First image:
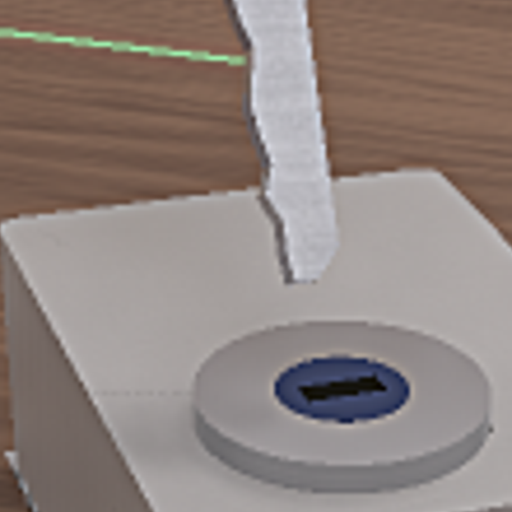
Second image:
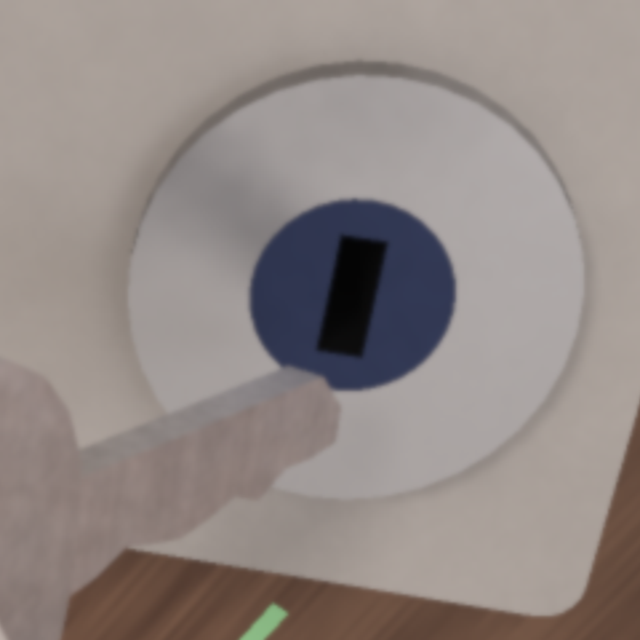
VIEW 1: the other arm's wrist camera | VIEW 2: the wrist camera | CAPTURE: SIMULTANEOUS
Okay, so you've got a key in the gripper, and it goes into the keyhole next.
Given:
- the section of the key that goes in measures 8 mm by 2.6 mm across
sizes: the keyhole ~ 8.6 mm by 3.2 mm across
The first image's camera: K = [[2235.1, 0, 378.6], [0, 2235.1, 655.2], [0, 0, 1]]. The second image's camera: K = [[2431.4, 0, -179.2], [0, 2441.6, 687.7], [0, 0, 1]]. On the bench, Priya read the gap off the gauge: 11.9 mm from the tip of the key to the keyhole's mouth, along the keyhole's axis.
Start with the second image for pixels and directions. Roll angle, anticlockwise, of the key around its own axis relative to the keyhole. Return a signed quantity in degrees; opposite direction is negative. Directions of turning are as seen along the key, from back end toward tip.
4
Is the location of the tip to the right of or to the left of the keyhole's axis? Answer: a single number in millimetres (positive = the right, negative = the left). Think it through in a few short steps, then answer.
Tip at [321, 418], keyhole at [351, 296]
Gap along the axis ≈ 11.9 mm
Pushed straight in, it lands at [322, 349]
Its miss has a component of 29.8 px to the left
Scale that way ≈ 14.76 px/mm
Offset = 29.8 / 14.76 = 2.0 mm
=> -2.0
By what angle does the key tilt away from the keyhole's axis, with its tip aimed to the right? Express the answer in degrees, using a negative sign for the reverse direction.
31
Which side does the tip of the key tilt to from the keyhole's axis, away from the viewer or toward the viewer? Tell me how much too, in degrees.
away, 9°
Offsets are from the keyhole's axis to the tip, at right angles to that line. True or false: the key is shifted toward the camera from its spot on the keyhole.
False
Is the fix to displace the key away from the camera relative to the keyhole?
No
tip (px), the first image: [301, 282]
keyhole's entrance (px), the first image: [342, 389]
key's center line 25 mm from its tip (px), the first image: [265, 28]
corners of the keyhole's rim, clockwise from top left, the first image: [297, 387], [375, 375], [387, 390], [308, 402]
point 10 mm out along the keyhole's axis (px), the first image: [344, 300]
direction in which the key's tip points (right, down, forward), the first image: [0.14, 0.99, 0.07]
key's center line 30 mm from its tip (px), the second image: [40, 541]
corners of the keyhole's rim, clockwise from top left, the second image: [340, 234], [388, 241], [362, 357], [315, 350]
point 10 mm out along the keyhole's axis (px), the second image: [352, 352]
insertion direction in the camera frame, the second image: [0.18, -0.50, 0.85]
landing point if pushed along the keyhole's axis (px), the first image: [300, 389]
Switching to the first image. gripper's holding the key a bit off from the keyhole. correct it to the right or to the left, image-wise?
to the right
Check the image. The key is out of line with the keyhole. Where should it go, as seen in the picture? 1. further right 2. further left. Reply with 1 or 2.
1
